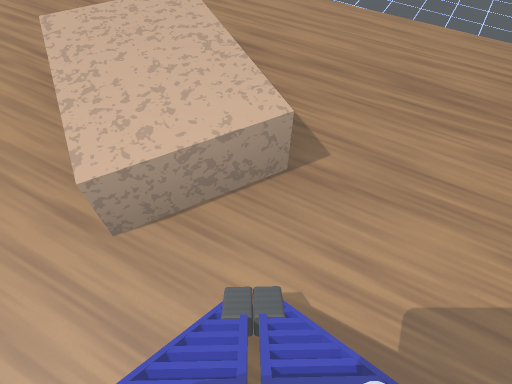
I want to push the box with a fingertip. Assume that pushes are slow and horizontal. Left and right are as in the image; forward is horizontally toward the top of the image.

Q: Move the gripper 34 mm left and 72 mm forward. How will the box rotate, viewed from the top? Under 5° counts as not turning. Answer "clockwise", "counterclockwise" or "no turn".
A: no turn

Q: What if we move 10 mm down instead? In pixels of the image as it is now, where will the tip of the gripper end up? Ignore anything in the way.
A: [253, 305]

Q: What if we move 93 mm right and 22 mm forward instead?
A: [511, 235]

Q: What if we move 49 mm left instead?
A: [100, 295]
